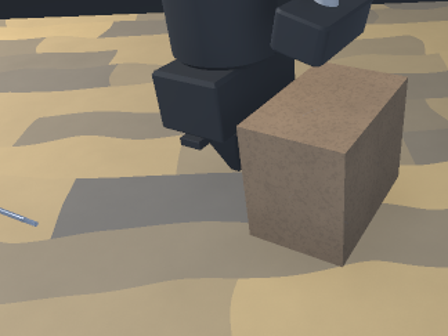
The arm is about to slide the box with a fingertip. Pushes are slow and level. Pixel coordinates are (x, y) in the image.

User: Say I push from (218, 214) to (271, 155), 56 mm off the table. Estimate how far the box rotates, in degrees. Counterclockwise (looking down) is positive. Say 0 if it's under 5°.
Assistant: -8
